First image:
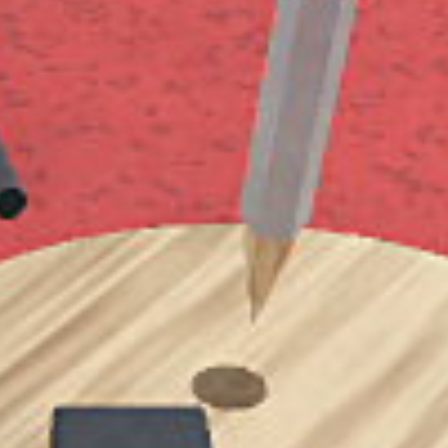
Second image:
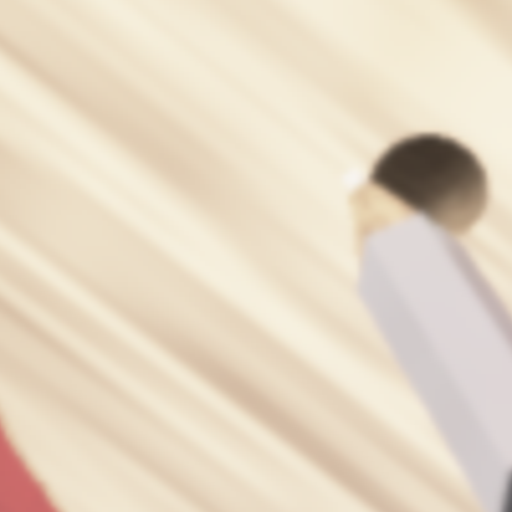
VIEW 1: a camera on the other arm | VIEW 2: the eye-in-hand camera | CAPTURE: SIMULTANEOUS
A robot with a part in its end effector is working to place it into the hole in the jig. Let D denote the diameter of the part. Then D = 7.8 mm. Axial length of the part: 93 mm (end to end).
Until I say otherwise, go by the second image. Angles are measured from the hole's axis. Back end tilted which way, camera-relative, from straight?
Toward the camera.
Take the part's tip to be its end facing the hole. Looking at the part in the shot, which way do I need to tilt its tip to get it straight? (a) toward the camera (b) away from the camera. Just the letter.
a
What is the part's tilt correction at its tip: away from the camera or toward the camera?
The tip needs 3° toward the camera.
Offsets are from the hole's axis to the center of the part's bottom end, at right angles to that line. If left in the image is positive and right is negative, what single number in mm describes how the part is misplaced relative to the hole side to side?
+6 mm
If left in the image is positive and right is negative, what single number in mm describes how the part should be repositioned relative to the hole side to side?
-6 mm
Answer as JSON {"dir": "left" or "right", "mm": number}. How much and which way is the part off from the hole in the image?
{"dir": "left", "mm": 6}
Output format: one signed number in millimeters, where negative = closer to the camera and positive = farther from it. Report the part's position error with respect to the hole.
-3
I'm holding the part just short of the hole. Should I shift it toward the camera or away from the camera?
I should shift it away from the camera.
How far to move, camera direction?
3 mm away from the camera.
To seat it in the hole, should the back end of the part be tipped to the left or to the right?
left
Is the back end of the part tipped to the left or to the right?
right
